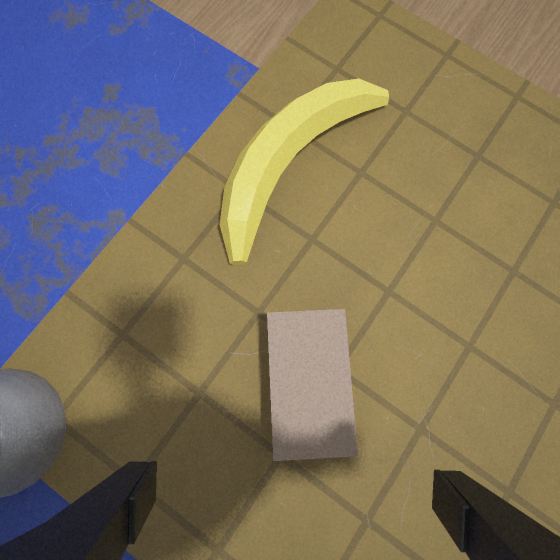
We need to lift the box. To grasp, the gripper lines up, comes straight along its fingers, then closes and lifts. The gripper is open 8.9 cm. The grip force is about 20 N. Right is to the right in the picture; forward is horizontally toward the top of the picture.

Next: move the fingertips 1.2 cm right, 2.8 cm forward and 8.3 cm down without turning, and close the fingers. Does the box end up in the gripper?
Yes.

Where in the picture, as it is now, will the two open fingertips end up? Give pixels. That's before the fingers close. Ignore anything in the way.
(225, 382) and (387, 387)

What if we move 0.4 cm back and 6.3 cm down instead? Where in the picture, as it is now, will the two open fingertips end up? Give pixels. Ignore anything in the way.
(193, 454) and (379, 460)

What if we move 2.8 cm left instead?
(68, 481) and (346, 489)
